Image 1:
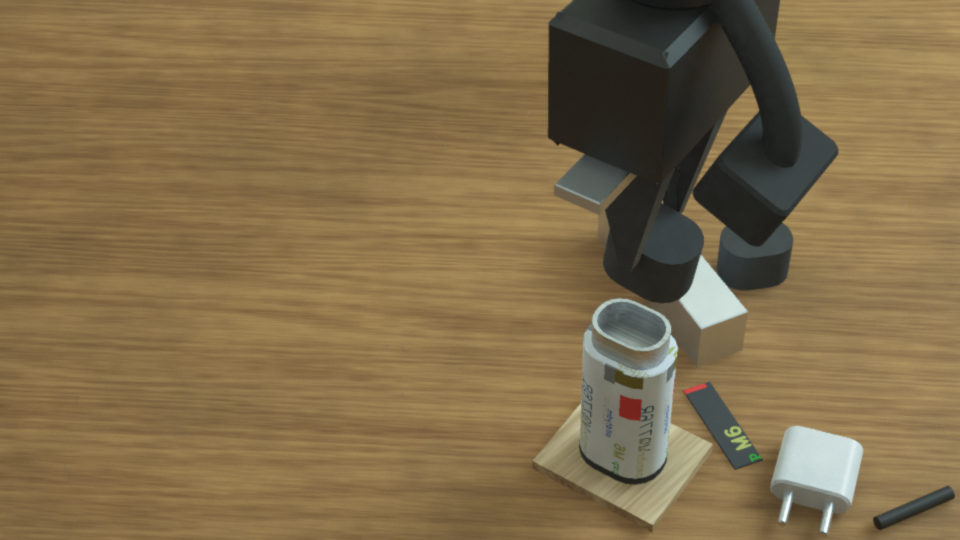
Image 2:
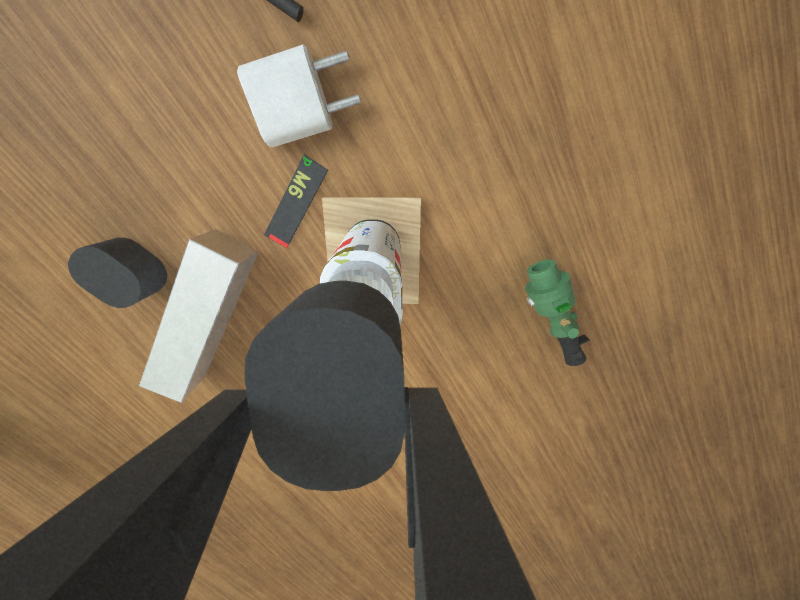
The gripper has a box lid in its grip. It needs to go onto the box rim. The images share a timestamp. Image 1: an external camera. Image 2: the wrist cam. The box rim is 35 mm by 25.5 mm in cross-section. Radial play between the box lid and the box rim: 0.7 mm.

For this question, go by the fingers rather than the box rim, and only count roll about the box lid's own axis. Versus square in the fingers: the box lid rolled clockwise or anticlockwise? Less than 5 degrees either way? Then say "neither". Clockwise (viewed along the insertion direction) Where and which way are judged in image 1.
neither

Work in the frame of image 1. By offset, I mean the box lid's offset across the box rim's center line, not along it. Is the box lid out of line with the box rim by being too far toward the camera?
Yes

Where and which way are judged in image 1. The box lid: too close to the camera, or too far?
Too close

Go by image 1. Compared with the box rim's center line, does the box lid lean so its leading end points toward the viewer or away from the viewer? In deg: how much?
4 degrees away

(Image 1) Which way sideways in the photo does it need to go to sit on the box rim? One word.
left

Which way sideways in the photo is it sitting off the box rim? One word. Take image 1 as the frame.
right

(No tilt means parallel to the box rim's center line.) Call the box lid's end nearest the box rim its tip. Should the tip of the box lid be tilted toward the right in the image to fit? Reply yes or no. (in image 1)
yes
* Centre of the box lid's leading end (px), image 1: [647, 270]
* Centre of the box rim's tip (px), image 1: [631, 324]
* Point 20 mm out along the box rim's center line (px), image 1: [633, 292]
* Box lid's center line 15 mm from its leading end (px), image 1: [653, 247]
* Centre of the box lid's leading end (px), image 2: [345, 353]
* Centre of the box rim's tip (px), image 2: [358, 315]
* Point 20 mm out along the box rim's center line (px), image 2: [351, 342]
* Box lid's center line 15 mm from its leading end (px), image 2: [335, 381]
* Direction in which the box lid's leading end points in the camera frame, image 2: [-0.03, -0.27, 0.96]
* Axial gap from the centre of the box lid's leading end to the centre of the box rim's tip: 37.3 mm
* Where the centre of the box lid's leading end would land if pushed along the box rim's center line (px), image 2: [359, 299]
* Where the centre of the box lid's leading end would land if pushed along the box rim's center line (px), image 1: [643, 331]

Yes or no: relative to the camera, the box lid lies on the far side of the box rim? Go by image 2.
No

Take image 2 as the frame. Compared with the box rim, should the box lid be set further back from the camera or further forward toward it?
Further back
